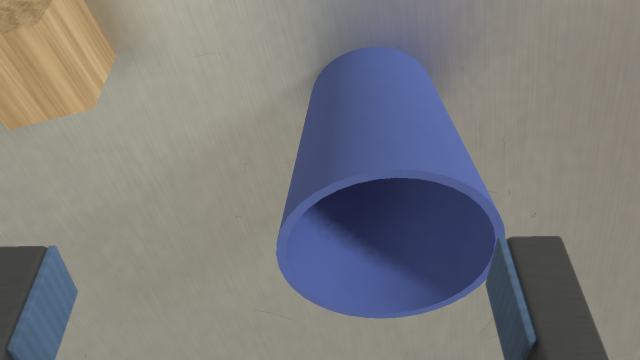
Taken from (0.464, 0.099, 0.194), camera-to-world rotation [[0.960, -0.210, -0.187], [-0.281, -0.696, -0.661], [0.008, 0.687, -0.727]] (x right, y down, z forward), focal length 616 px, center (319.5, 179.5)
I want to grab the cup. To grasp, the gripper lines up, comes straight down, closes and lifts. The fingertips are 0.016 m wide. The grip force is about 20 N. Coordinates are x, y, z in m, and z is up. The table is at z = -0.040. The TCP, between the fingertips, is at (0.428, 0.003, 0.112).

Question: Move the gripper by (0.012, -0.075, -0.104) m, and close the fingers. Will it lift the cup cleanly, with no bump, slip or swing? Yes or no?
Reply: Yes

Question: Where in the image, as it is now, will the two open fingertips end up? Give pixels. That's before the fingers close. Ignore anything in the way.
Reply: (268, 172) and (485, 168)

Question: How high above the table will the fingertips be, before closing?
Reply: 0.048 m

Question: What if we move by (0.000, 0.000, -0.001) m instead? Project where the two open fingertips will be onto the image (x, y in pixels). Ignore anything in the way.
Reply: (69, 265) and (489, 256)
